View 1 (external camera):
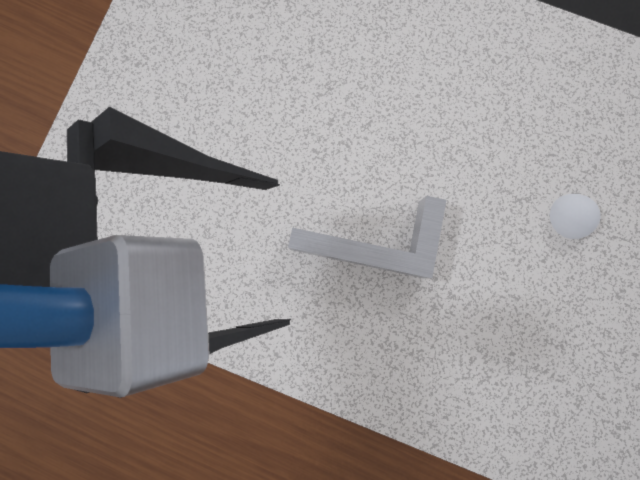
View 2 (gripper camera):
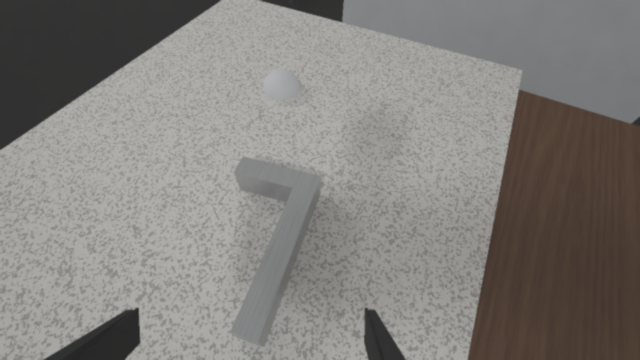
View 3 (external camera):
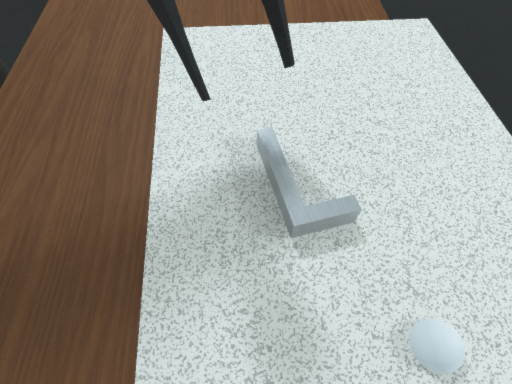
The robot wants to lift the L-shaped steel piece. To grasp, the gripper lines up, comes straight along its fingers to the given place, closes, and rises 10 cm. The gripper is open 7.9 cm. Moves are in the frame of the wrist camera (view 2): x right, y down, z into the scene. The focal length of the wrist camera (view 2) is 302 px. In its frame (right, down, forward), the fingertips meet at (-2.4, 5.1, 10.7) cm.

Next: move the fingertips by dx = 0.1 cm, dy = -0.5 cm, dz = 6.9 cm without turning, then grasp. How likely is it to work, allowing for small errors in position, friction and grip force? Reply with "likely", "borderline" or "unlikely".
unlikely

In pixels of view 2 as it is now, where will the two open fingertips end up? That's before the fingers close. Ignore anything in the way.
(212, 258) and (348, 258)

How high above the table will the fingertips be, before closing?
2.8 cm

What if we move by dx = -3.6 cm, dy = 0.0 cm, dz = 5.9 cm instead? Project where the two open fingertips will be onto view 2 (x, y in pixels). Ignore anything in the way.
(138, 273) and (283, 273)

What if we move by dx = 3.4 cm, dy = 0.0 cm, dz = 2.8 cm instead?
(254, 294) and (431, 294)

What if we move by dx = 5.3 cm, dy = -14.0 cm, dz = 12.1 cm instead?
(305, 61) and (410, 62)

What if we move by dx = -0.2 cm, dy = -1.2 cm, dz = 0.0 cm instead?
(134, 291) and (358, 291)
